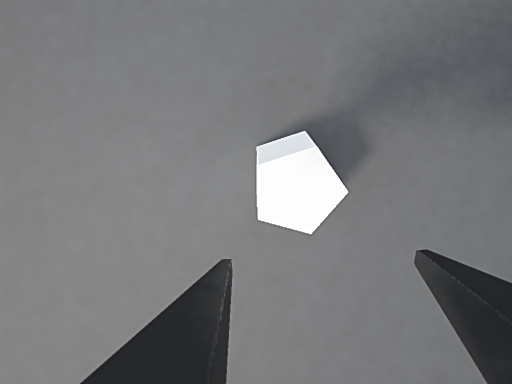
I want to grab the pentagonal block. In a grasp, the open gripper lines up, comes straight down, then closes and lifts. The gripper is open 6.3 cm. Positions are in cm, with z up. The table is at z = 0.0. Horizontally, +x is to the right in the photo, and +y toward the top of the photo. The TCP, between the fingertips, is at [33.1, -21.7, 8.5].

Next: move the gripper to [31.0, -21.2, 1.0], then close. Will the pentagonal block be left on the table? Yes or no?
Yes

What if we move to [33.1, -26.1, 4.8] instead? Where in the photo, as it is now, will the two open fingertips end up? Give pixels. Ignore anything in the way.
[238, 293] and [363, 287]

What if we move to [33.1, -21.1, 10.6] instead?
[226, 292] and [457, 281]

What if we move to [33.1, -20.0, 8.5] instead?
[230, 220] and [425, 211]

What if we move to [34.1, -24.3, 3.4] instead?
[257, 247] and [377, 241]
